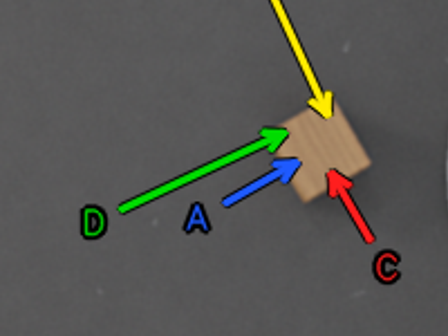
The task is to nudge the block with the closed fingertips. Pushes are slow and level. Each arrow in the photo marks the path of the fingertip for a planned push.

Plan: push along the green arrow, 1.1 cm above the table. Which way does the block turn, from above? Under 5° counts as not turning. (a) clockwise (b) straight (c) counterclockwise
a
